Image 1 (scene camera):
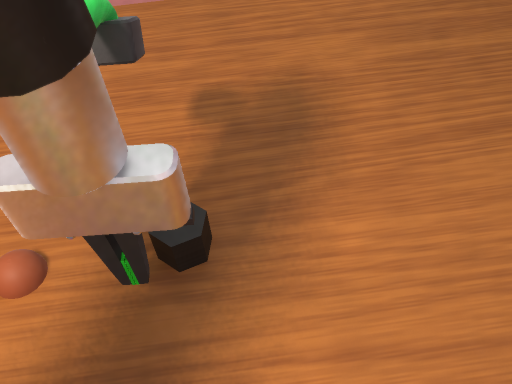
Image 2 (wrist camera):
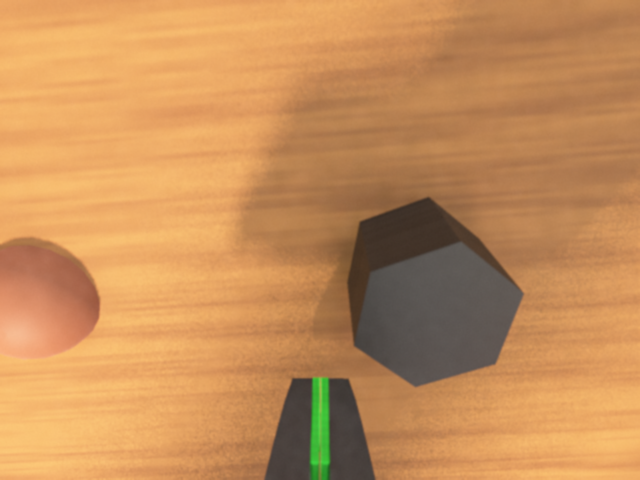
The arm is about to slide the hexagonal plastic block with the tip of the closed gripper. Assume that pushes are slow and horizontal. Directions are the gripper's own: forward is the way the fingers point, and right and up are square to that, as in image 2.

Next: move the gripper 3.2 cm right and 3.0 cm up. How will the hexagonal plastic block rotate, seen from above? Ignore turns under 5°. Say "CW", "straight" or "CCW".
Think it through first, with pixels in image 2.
The push goes from [320, 385] to [444, 295].
In image 2, it goes mostly right.
The center of mass is at [422, 287].
The push's line passes below the center of mass.
Pushing right, below the center of mass, turns it counterclockwise.
Answer: CCW

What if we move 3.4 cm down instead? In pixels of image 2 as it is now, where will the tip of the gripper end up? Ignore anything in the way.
[320, 468]
